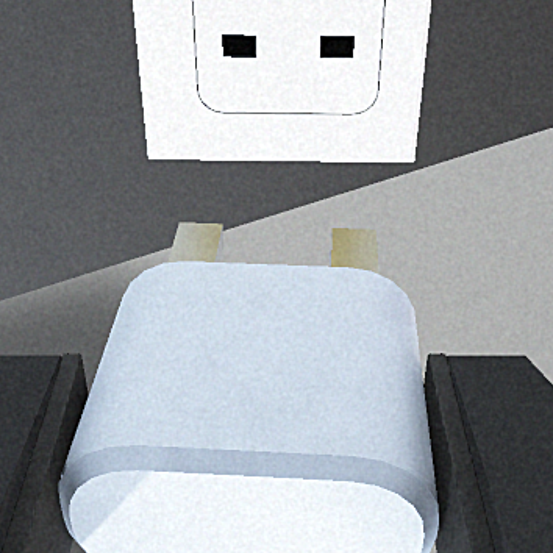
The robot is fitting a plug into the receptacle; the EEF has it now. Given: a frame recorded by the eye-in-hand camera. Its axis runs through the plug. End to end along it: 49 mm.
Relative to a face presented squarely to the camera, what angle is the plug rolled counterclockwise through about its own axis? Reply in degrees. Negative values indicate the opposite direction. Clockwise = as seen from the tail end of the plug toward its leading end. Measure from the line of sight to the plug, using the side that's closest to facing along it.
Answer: +5
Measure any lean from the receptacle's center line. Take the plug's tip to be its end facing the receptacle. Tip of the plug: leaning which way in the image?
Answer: Right
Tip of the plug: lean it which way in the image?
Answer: Left
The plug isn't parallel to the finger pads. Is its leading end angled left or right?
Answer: Right
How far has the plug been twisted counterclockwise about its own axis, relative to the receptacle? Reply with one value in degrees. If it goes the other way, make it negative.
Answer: 0
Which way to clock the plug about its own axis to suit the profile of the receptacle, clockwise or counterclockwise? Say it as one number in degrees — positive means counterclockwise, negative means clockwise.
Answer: 0
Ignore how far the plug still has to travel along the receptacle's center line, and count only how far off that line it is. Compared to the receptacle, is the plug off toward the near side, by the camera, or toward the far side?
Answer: Toward the near side, 2 mm.
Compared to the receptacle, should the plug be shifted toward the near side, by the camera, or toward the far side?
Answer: Toward the far side, 2 mm.
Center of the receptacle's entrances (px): [288, 46]
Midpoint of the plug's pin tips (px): [277, 235]
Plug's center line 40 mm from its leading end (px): [253, 456]
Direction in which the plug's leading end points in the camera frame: [0.06, -0.54, 0.84]
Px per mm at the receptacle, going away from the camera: 4.2
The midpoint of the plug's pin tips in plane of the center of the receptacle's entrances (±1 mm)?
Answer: No
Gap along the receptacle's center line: 76 mm
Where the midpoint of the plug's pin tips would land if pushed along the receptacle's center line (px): [285, 39]
